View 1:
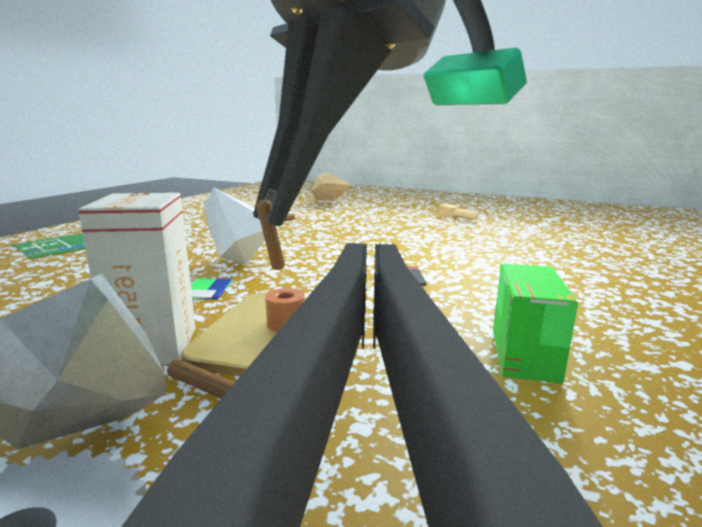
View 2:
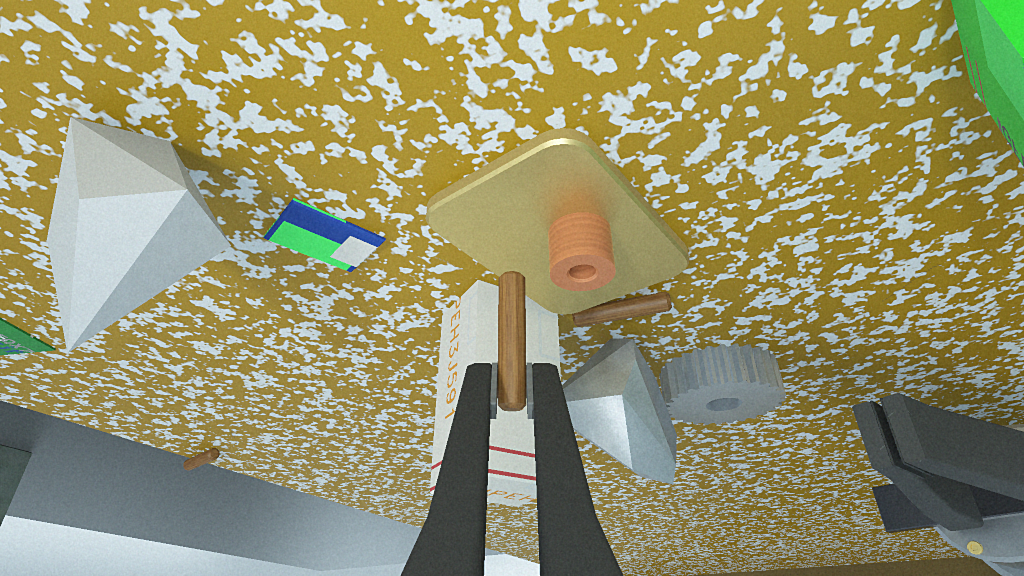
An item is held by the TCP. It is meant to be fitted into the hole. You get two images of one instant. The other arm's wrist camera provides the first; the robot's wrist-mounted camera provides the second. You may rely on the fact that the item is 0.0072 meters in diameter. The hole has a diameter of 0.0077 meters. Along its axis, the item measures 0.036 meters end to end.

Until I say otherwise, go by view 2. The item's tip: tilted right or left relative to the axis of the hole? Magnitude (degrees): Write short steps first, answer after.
Tip at (511, 274)
30 mm back along its center line: (511, 386)
If it were straight, that would be at (512, 378)
The difference has a component of 2.0 px left
At about 4.1 px/mm, that's 2.0 / 4.1 = 0.5 mm
Its back end leans asin(0.5 / 30) = 1° that way, so its tip points right
So: 1° right

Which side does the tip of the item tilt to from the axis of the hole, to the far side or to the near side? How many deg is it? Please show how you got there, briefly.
If it were straight, the item would be seen about 56° from end-on
It's seen about 67° from end-on
Its back end leans 67 - 56 = 11° to the far side, so its tip points to the near side
So: 11° to the near side

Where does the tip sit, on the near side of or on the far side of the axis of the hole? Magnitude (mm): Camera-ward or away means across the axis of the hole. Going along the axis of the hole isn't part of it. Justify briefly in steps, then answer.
View 2: tip at (511, 274), hole at (582, 273)
View 1: tip at (278, 268), hole at (284, 295)
Let g be the gap along the axis, d the offset away from view 2's camera, and s the offset to the right in view 2
s ≈ -19.3 mm
In view 2 it looks -1.2 mm out along the axis: 0.83 g + 0.55 d + 0.04 s = -1.2
In view 1 it looks -2.5 mm across the axis (right is positive): -0.83 d + 0.56 s = -2.5
Solving: g = 6.1 mm, d = -10.0 mm
So: 10.0 mm to the near side
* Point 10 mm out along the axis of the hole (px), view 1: (284, 274)
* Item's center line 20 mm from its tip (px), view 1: (270, 231)
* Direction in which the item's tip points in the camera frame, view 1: [0.15, 0.89, 0.42]
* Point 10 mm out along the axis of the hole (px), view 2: (585, 303)
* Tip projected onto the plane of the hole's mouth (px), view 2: (511, 256)
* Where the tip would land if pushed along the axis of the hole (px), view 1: (279, 279)
